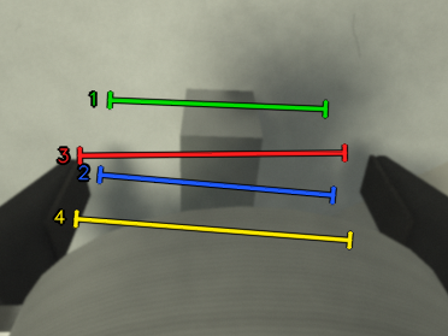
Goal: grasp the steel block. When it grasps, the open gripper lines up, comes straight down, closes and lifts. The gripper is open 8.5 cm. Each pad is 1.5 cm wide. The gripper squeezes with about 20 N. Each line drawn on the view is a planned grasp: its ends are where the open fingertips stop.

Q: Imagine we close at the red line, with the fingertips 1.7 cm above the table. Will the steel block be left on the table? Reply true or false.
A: false
